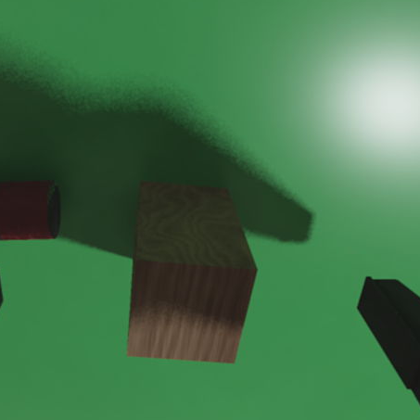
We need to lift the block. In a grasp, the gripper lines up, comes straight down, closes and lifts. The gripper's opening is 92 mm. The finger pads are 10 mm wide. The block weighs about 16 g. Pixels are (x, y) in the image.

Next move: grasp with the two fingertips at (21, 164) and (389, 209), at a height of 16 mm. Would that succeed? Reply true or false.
false
